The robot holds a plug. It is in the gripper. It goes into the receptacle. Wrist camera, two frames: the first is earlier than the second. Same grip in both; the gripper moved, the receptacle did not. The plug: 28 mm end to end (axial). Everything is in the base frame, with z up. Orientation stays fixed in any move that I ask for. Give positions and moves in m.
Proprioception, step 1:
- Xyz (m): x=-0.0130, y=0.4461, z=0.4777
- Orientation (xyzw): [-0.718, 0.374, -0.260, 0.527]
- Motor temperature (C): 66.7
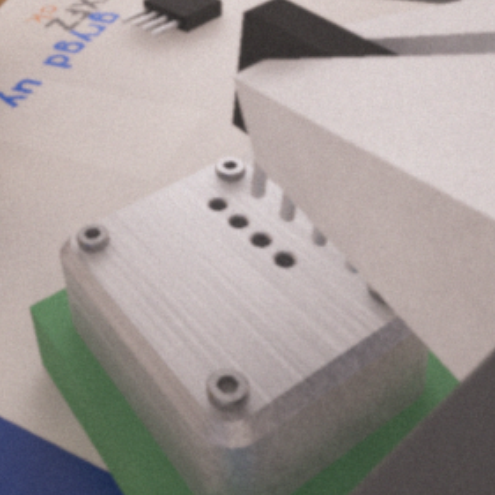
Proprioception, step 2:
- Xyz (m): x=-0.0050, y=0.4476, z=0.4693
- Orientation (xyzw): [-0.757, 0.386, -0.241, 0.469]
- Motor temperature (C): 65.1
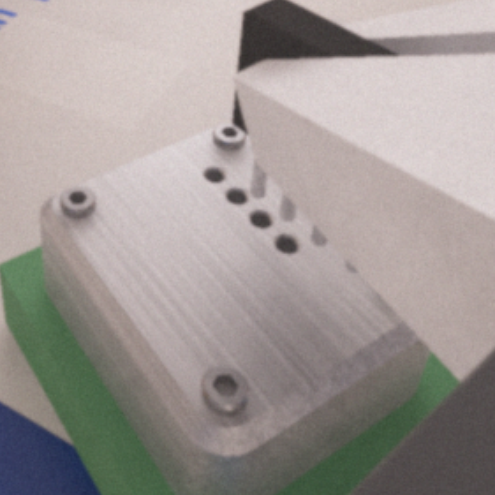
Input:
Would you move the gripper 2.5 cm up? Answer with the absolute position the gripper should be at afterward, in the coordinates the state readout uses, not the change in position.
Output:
x=-0.0050, y=0.4476, z=0.4943
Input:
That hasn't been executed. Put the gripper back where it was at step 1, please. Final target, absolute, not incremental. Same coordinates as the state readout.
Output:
x=-0.0130, y=0.4461, z=0.4777
